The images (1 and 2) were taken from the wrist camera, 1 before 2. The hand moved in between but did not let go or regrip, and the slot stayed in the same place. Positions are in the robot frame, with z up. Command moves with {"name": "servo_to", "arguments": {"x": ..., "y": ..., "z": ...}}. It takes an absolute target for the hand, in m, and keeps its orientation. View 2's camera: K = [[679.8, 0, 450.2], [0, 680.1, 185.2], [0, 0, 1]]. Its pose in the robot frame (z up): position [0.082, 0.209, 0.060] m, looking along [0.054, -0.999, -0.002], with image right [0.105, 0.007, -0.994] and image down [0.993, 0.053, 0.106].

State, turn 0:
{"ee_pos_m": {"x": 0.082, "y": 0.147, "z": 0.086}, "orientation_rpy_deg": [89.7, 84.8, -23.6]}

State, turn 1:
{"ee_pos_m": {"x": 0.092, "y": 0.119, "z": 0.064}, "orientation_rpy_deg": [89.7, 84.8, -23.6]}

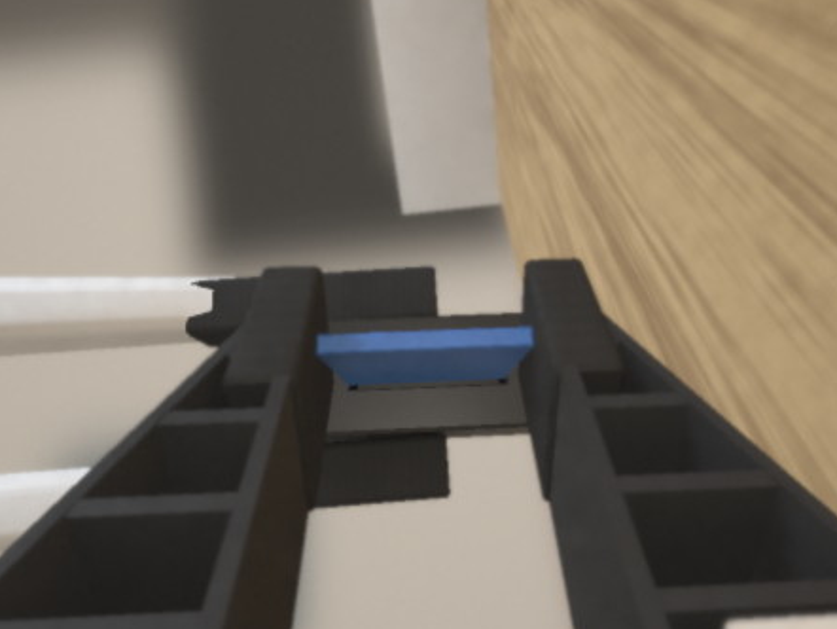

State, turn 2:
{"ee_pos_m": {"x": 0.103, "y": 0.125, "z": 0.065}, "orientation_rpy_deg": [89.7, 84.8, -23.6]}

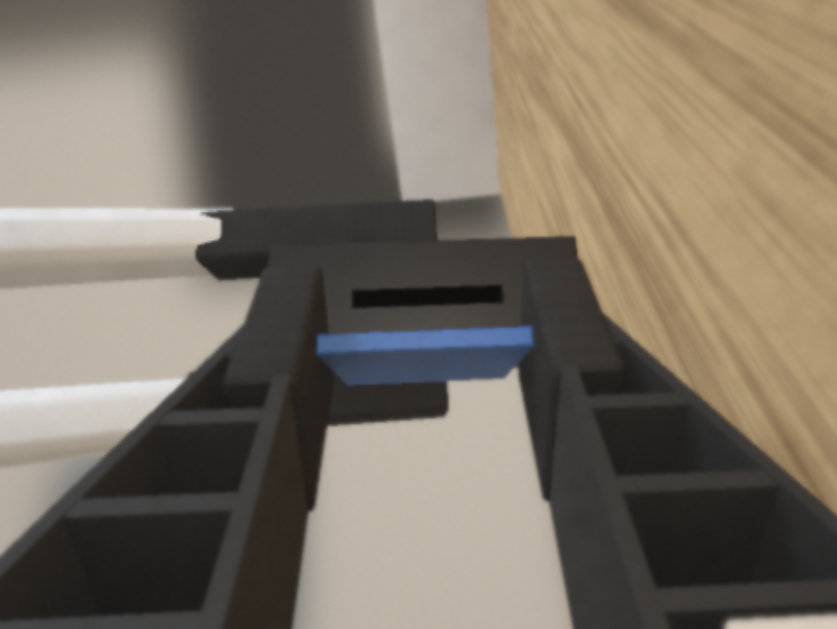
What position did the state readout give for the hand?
{"x": 0.103, "y": 0.125, "z": 0.065}

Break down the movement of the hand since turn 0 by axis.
{"x": 0.021, "y": -0.022, "z": -0.021}
